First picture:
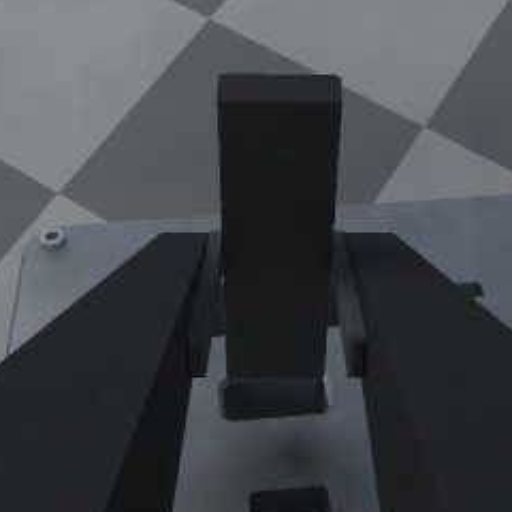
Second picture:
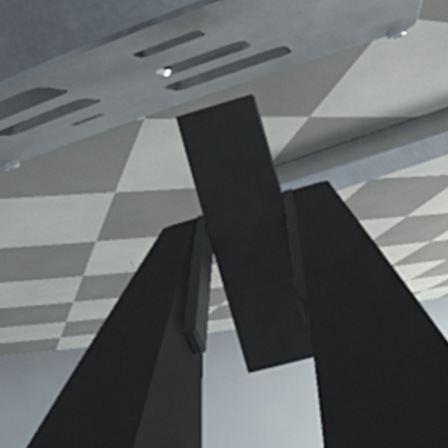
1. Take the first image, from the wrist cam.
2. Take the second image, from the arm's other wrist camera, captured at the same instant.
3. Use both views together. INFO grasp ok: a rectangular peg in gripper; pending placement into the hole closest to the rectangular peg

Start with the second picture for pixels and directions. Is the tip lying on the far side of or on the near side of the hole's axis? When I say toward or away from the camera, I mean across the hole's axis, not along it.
near side
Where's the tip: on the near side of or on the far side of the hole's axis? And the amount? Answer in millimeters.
2.1 mm to the near side
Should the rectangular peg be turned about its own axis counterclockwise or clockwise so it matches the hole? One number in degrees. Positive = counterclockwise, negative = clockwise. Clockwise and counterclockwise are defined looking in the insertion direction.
6
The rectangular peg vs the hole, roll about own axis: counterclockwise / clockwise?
clockwise
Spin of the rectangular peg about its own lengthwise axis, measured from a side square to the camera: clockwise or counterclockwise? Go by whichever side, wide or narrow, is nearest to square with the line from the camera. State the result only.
counterclockwise
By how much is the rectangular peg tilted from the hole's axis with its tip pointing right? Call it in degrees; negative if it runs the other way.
1
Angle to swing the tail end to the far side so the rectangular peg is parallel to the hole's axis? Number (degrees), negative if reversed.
1
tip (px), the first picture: (275, 363)
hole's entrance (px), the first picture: (275, 394)
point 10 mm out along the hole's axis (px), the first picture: (274, 349)
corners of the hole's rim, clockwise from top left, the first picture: (222, 380), (323, 372), (330, 409), (225, 418)
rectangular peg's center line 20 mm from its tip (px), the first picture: (277, 261)
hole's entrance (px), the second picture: (203, 58)
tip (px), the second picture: (215, 107)
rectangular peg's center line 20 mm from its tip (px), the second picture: (246, 216)
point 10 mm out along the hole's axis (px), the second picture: (219, 111)
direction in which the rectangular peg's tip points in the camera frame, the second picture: [-0.27, -0.96, -0.01]
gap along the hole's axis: 9.3 mm
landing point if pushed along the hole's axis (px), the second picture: (200, 57)
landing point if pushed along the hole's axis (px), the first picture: (276, 405)
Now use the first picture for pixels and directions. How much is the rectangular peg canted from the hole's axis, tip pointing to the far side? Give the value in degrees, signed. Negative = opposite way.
1
